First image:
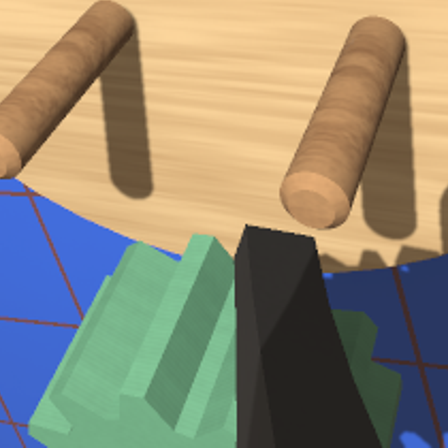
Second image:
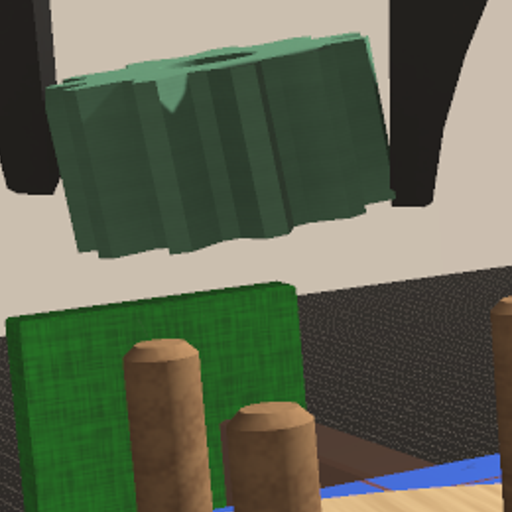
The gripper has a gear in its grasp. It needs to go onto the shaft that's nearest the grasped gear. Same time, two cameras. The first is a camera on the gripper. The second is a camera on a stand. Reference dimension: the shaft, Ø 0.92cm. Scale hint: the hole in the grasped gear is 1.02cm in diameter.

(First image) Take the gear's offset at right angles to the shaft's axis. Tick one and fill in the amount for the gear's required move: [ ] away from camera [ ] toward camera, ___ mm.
Toward camera, 1.4 mm

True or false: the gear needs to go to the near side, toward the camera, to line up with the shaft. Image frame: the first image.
True

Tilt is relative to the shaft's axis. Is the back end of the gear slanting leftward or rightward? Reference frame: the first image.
It slants rightward.

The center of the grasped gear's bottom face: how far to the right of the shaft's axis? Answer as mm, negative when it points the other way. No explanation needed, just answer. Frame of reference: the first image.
-1.2

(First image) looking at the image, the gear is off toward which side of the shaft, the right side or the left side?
the left side

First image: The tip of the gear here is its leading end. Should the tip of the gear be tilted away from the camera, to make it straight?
Yes
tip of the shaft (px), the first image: (310, 209)
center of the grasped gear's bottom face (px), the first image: (246, 341)
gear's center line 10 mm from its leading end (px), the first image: (214, 430)
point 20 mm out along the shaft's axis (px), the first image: (260, 337)
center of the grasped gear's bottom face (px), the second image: (241, 220)
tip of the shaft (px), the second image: (269, 407)
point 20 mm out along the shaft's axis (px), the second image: (253, 222)
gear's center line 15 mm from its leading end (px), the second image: (212, 81)
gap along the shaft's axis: 20.2 mm
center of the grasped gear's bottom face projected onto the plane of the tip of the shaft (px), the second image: (257, 406)
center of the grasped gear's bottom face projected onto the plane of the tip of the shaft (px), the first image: (298, 212)
